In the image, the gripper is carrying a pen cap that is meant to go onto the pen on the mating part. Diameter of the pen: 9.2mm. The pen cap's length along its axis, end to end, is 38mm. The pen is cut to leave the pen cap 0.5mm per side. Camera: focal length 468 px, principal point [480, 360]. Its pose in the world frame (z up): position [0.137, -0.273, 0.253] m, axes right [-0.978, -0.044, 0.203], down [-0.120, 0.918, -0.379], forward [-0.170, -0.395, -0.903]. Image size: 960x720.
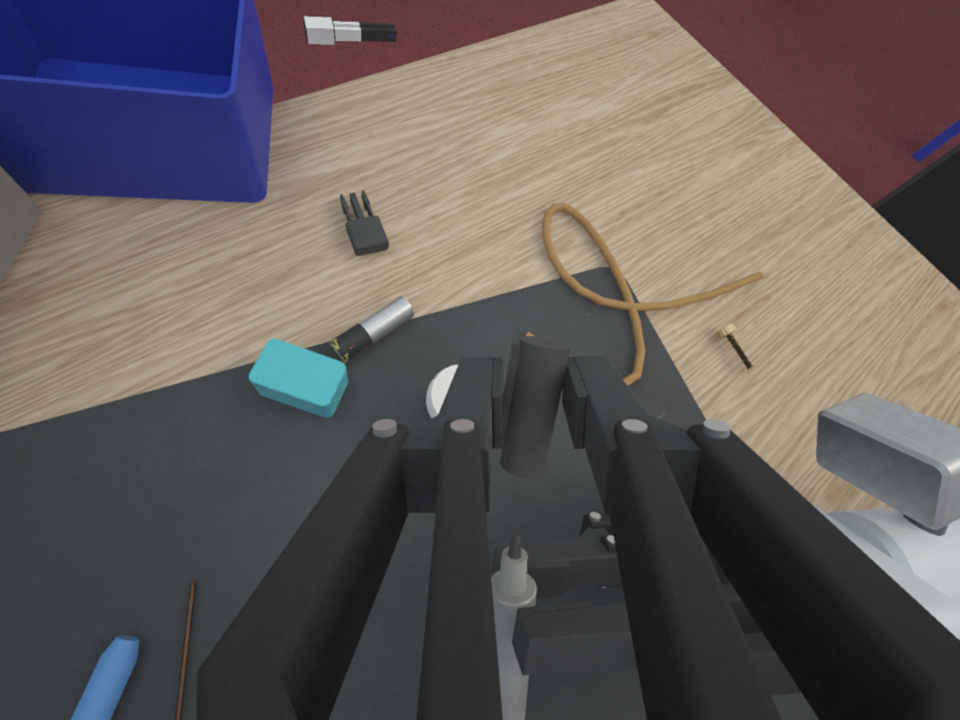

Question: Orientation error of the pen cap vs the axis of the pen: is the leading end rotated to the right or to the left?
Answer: left

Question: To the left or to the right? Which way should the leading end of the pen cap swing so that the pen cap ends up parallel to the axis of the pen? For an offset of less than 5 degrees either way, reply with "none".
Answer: right

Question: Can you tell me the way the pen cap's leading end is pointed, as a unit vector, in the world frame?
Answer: [-0.02, 0.78, -0.63]

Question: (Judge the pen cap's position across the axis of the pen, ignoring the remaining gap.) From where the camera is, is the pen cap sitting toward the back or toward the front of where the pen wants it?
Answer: front

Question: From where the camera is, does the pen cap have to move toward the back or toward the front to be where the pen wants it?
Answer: back

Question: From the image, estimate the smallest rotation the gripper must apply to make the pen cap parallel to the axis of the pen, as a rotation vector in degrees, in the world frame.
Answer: [-3, 4, 5]

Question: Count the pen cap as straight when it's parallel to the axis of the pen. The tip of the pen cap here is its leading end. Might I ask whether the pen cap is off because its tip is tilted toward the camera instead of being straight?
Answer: Yes

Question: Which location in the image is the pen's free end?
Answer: [516, 533]

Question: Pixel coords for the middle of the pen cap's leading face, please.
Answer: [522, 466]

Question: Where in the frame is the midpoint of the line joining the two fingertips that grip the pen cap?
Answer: [532, 380]

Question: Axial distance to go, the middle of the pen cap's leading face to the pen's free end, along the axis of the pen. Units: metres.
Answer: 0.0275 m

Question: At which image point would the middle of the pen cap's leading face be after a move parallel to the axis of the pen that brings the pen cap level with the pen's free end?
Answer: [516, 542]
